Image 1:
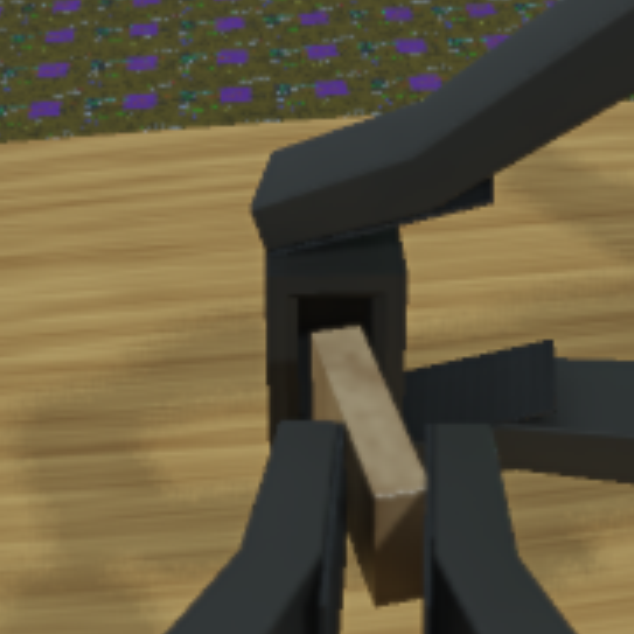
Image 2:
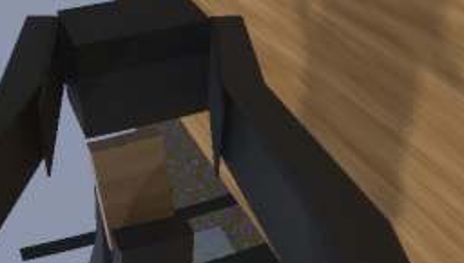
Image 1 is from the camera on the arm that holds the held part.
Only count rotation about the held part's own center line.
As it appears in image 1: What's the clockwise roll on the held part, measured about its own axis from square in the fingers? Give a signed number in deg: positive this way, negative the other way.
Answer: 0.7
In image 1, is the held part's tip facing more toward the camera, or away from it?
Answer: Away
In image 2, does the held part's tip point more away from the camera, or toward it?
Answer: Toward
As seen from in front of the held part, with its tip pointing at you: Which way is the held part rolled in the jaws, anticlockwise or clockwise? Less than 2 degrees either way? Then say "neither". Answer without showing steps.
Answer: neither
